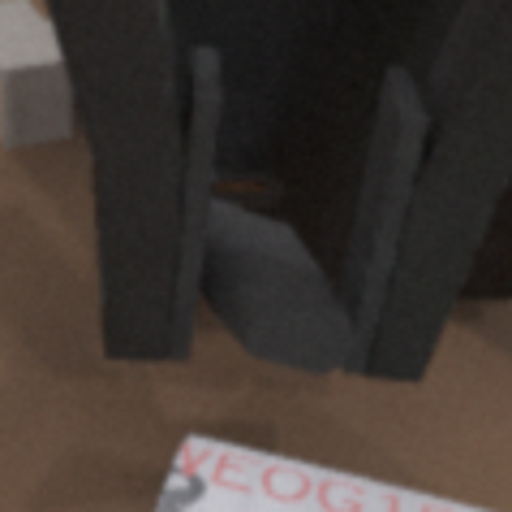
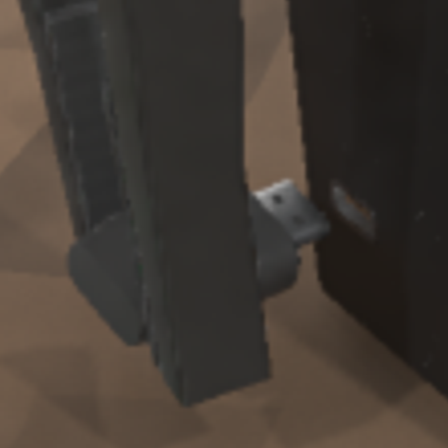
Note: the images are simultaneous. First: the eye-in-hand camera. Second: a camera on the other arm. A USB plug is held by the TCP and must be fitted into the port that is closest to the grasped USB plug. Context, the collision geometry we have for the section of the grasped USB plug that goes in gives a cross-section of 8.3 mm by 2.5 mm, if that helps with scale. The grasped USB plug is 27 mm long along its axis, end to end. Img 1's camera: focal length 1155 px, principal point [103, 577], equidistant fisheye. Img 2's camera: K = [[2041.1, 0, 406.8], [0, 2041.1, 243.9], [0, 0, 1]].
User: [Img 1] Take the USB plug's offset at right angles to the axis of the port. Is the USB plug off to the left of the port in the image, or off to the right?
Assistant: It's off to the left.

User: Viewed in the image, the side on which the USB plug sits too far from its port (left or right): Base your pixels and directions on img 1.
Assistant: Left

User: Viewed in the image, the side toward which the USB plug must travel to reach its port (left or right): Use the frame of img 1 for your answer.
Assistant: Right

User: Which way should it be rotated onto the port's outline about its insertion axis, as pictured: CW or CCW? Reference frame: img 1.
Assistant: CCW

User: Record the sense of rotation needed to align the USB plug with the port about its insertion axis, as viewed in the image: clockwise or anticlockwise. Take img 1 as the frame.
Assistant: anticlockwise

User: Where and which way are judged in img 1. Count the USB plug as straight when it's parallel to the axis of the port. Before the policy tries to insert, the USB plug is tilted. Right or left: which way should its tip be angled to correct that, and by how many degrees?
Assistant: Right, 12 degrees

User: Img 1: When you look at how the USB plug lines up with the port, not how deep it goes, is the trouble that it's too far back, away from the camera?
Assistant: No

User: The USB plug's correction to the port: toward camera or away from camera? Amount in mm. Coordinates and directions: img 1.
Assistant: Away from camera, 1.0 mm.

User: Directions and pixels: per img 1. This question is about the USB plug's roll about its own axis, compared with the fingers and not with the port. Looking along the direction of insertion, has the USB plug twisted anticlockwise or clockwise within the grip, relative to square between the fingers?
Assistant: clockwise
